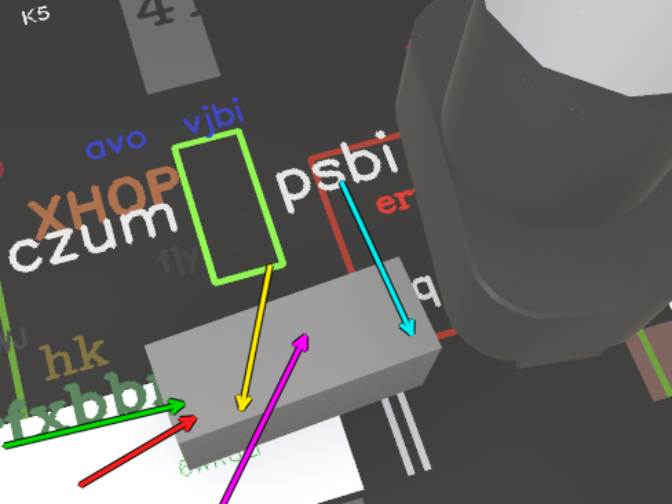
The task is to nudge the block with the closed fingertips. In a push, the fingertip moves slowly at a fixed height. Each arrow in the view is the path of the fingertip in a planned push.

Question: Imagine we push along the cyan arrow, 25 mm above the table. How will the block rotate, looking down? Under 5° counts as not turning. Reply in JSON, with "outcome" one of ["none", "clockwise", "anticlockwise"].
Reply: {"outcome": "clockwise"}
